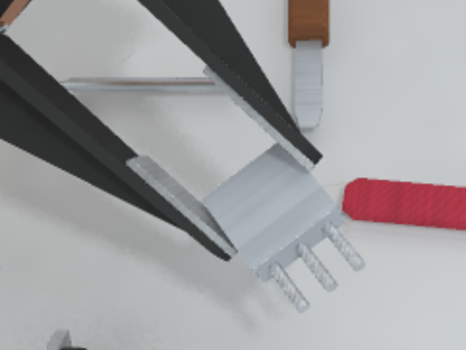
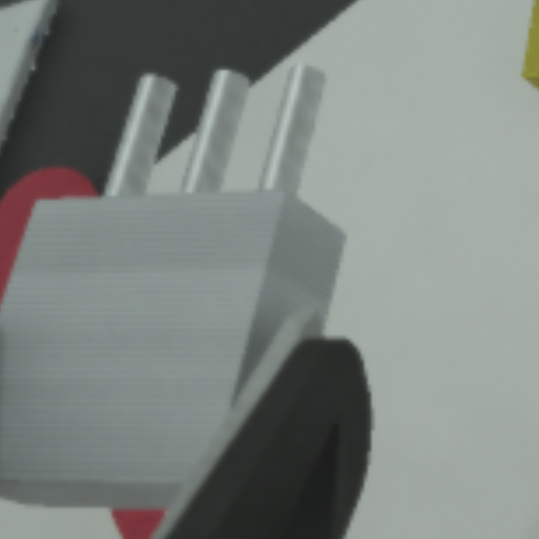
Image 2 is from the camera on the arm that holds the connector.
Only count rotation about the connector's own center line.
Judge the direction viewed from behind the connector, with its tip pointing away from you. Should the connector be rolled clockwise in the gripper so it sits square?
yes
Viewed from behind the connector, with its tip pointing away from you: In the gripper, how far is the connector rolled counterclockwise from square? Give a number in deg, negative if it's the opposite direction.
14
